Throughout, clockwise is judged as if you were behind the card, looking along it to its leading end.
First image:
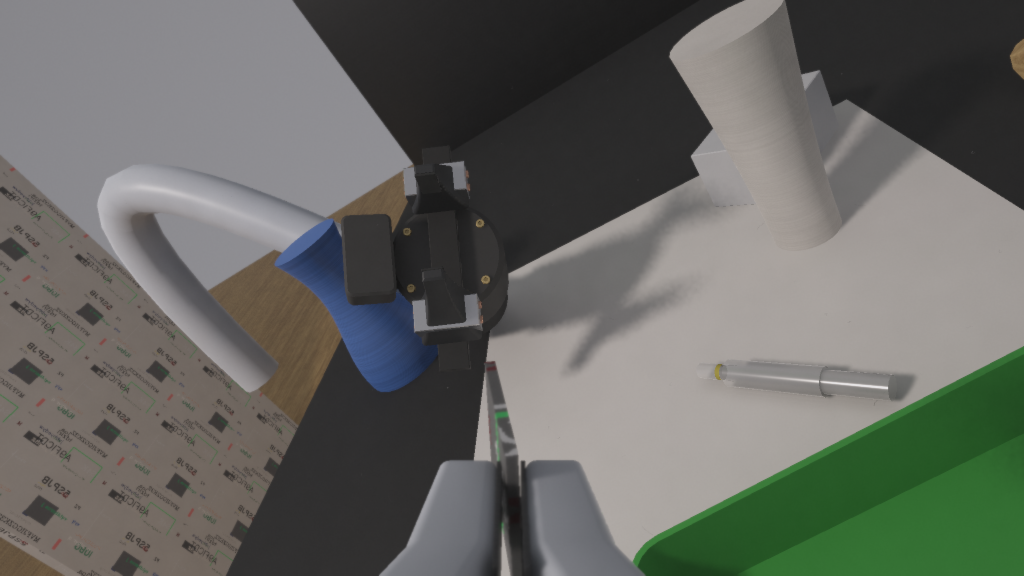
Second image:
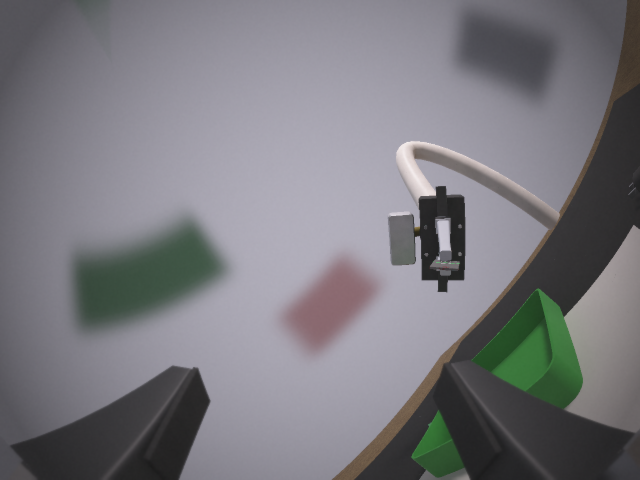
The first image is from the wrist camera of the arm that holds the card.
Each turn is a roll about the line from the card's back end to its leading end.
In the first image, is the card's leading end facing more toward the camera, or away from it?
Away
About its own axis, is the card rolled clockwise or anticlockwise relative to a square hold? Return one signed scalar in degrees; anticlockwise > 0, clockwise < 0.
2
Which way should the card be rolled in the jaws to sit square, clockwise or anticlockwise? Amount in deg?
2° clockwise
